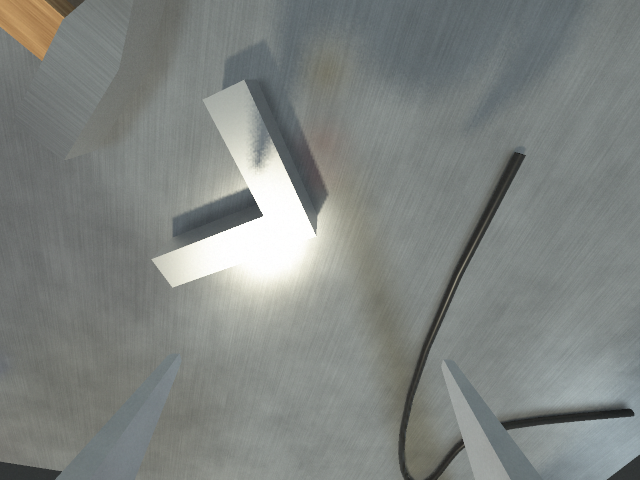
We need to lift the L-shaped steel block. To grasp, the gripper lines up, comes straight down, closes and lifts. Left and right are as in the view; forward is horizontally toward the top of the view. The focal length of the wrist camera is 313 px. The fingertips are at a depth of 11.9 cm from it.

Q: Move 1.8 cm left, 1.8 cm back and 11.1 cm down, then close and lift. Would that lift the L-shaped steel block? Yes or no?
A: No
